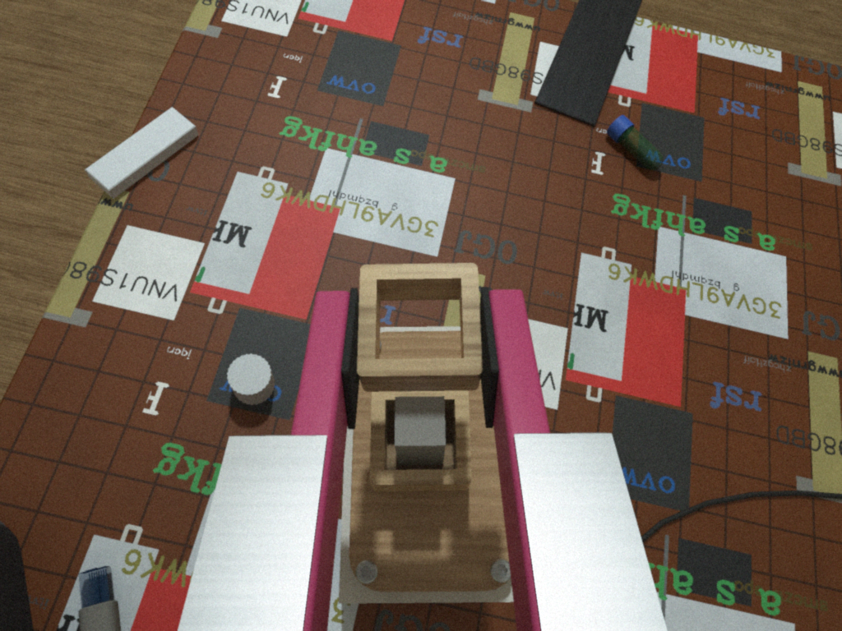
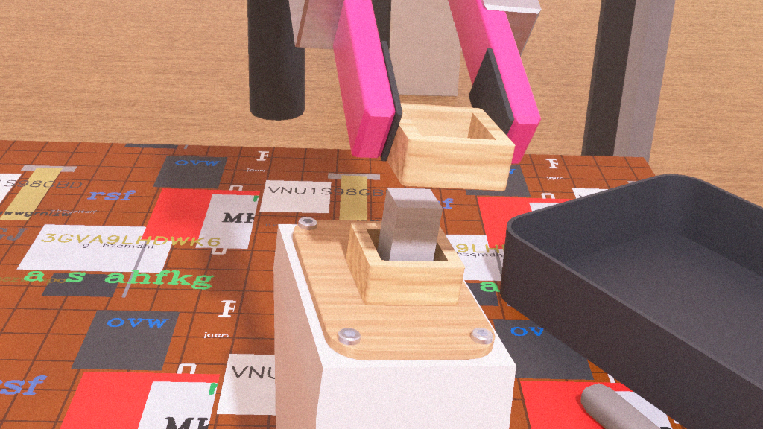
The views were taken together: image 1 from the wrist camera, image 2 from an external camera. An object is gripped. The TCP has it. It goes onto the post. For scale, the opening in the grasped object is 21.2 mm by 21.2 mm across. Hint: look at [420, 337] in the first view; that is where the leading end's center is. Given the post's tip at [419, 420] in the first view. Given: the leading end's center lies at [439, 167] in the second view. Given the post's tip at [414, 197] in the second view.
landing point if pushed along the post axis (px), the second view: [429, 224]

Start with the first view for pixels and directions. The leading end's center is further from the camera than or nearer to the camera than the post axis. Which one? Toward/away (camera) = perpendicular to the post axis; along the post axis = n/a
further

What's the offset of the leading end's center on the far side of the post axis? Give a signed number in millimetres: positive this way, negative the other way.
18.0
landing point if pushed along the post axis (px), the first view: [420, 359]
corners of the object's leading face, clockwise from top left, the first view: [365, 286], [474, 285], [479, 390], [362, 392]
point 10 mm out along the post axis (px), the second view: [419, 167]
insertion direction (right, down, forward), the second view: [-0.14, 0.90, 0.41]
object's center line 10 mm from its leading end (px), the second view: [445, 134]

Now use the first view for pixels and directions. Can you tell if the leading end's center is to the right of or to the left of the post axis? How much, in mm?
0.6 mm right

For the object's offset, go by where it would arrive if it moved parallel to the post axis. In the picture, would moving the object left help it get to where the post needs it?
Yes
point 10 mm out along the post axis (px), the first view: [419, 411]

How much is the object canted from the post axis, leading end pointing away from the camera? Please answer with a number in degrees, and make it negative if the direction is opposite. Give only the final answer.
0
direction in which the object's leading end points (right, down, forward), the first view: [0.02, 0.39, 0.92]
